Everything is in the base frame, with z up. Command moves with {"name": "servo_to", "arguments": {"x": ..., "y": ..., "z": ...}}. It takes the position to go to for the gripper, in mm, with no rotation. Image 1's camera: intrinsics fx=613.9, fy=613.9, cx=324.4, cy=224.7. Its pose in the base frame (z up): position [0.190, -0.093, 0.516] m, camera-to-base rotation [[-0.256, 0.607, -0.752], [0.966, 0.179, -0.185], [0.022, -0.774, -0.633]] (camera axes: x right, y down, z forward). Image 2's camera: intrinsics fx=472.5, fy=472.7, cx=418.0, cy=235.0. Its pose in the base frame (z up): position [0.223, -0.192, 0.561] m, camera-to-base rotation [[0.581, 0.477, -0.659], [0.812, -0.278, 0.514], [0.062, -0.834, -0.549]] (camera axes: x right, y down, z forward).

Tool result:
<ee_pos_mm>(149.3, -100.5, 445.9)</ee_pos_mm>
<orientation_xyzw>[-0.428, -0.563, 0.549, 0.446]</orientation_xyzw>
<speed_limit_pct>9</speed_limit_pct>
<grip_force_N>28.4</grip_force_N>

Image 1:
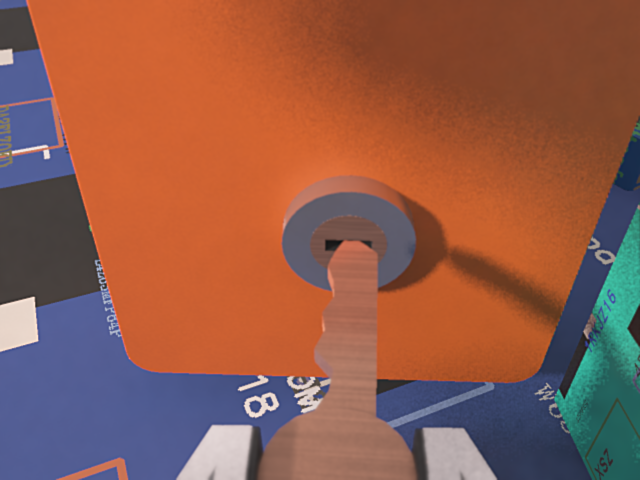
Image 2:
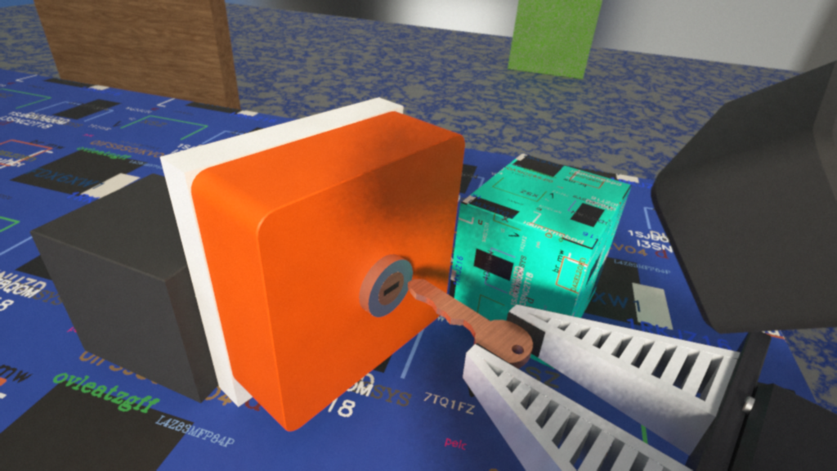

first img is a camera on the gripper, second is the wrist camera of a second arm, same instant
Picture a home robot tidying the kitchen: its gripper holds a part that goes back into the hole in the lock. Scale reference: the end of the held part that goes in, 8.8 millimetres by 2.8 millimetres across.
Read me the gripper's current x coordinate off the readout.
149.3
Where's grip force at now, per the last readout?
28.4 N
